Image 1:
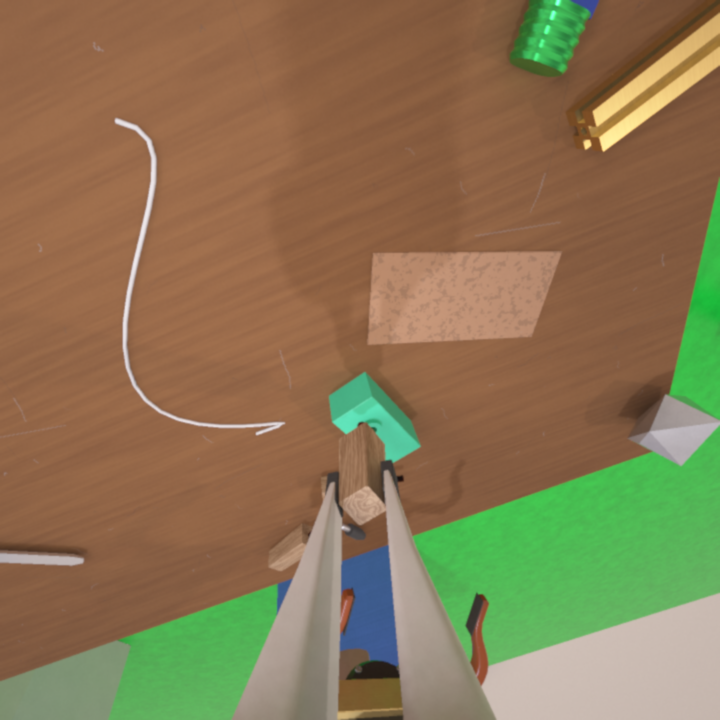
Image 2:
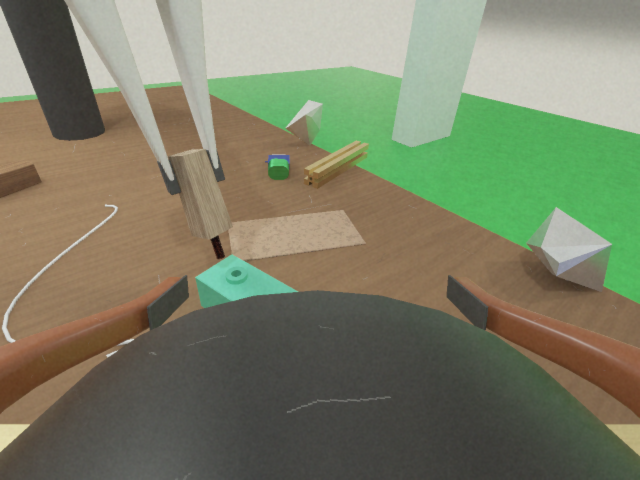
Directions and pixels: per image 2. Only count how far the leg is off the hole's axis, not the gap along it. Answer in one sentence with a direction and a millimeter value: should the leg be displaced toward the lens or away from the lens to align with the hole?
It should be displaced 11.8 mm toward the lens.
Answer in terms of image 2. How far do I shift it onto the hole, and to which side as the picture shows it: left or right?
8.5 mm to the right
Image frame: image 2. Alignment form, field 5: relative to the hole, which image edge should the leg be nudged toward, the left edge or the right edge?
Right edge
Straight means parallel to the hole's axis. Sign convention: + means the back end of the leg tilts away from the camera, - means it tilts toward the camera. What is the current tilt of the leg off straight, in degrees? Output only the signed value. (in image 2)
+14
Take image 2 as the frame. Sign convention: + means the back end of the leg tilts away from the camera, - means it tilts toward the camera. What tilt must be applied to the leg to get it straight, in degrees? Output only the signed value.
-14
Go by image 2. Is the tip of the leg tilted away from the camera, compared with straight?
No
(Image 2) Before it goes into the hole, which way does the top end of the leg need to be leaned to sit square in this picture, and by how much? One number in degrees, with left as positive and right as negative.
-9°
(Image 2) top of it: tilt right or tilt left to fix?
right
